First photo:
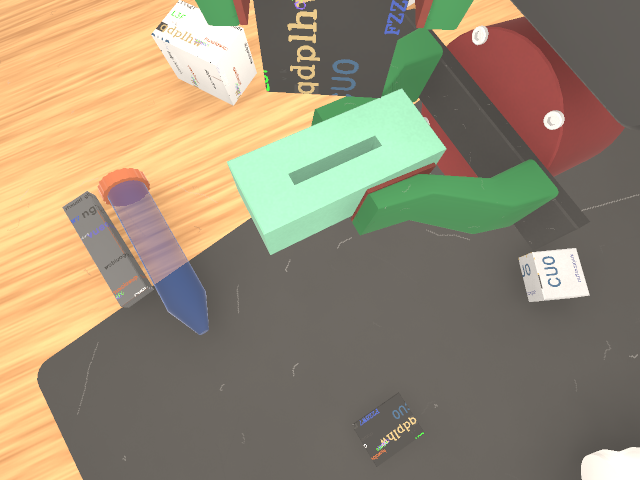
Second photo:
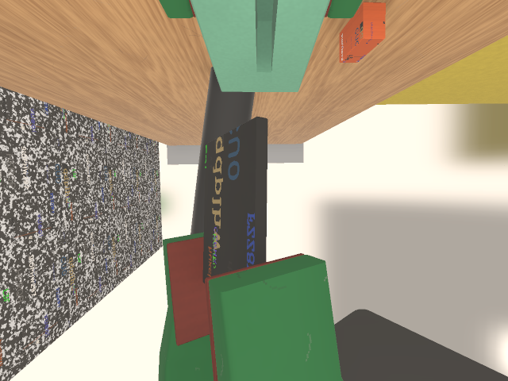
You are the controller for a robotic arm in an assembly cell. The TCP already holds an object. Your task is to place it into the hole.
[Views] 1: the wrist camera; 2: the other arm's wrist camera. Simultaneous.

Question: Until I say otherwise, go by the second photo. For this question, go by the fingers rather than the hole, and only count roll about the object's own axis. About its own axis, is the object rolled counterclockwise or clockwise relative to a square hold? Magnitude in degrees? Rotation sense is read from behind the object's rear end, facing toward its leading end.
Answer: 0°
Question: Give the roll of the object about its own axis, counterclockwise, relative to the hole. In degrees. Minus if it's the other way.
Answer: -30
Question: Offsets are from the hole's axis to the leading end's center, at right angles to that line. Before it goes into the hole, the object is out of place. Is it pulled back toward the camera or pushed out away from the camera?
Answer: Pushed out
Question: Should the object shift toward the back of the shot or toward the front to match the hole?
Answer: Toward the front
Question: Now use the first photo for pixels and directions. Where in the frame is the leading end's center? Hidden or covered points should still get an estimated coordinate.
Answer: (324, 91)
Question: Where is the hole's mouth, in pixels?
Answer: (336, 159)
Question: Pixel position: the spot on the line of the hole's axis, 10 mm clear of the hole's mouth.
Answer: (339, 135)
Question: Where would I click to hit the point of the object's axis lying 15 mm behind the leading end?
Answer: (328, 27)
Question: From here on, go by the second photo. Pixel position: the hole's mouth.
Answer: (265, 41)
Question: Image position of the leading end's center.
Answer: (231, 133)
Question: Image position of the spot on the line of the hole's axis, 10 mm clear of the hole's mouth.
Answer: (264, 92)
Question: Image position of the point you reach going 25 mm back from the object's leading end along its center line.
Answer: (228, 261)
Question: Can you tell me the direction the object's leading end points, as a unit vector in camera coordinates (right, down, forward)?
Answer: [0.01, -1.00, 0.04]
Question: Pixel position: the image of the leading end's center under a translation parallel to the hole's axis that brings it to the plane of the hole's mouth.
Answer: (232, 44)
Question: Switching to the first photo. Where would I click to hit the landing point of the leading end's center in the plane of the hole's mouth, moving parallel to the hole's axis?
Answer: (320, 141)
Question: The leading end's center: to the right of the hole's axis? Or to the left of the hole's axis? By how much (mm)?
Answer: Left, 4 mm
